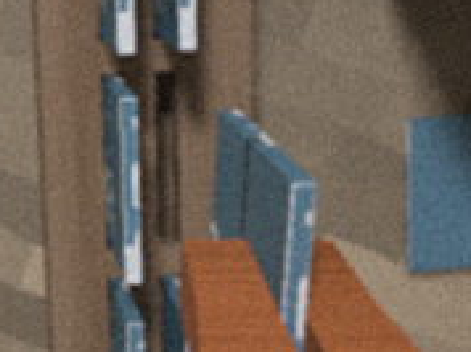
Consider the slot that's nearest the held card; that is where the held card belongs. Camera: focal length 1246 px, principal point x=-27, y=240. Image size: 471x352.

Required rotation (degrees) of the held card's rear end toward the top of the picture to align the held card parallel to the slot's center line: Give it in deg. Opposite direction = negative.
2.2
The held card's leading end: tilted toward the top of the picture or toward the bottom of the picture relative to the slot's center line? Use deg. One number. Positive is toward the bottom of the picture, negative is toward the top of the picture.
-2.2
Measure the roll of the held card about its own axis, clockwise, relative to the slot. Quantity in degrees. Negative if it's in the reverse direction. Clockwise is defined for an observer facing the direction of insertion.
3.5
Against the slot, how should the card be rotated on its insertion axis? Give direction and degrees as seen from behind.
Anticlockwise 3.5°
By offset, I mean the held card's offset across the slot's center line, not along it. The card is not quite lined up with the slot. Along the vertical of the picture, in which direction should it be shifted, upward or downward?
Downward
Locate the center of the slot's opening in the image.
x=167, y=159
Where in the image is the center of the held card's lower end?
x=220, y=216
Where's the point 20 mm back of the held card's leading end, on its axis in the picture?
x=262, y=274
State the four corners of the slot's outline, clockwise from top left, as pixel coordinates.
x=154, y=71, x=177, y=69, x=180, y=245, x=158, y=246
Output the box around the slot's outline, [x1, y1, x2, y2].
[154, 69, 180, 246]
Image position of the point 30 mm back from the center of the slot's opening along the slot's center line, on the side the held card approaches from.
x=206, y=209
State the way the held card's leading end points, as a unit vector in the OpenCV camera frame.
[-0.01, -0.29, 0.96]
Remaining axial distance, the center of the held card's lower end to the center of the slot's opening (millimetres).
Can't tell exactly from nearly end-on: about 28 to 47 mm. A side view would help.
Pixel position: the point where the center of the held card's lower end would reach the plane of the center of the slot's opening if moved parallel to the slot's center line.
x=168, y=150
